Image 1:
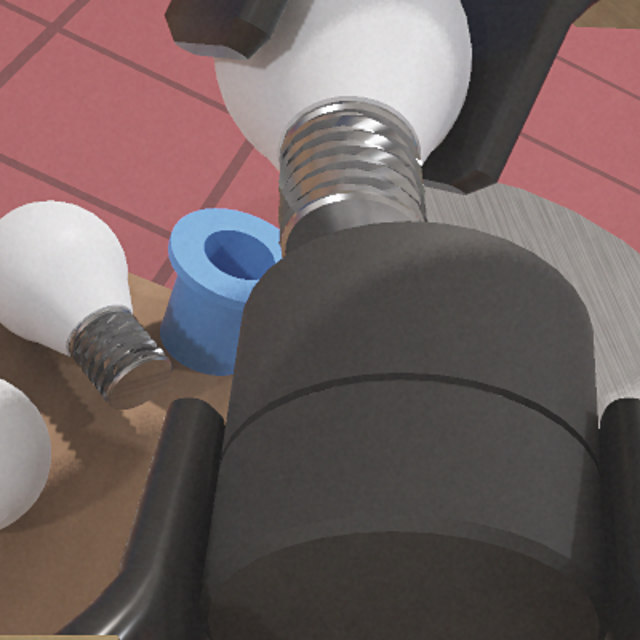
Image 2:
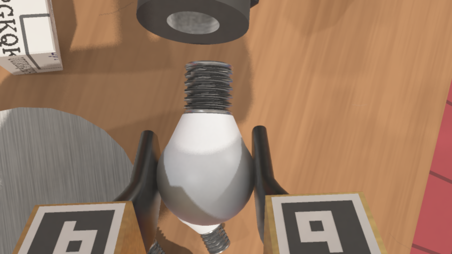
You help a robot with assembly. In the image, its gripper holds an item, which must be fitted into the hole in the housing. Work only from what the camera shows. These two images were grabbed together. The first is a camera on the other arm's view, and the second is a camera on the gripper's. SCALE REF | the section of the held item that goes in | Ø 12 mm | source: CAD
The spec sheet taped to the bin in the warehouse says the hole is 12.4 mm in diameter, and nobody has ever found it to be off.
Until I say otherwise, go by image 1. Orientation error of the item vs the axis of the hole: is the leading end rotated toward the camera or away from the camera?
Toward
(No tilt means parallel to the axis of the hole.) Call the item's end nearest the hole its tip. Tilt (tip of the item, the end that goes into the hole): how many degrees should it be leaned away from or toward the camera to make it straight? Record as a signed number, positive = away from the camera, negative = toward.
4°
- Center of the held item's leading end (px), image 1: [355, 252]
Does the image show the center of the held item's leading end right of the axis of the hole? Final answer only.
No
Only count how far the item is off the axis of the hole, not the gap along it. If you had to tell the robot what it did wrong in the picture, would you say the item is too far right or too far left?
I'd say it's too far left.
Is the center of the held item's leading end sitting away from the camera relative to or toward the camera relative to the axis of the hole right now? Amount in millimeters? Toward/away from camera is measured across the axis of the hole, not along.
Toward, 0.2 mm
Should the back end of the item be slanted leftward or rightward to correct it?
It should be slanted rightward.
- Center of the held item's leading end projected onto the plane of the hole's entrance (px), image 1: [347, 340]
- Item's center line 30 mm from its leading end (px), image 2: [205, 191]
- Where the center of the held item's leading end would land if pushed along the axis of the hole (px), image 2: [211, 29]
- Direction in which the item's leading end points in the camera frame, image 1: [0.11, 0.77, -0.63]
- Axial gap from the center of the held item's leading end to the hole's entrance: 9.0 mm
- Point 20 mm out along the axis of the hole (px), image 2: [186, 106]
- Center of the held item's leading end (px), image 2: [209, 65]
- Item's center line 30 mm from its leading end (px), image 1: [342, 31]
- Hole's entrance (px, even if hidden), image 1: [418, 347]
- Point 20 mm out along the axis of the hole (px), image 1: [426, 163]
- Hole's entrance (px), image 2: [193, 23]
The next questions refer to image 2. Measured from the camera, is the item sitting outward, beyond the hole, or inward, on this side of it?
Outward
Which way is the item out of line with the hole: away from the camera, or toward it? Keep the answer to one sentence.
It is out of line away from the camera.
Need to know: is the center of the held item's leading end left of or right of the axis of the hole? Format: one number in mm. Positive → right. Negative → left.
+4.5
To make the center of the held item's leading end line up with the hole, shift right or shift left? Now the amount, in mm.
Left, 4.5 mm
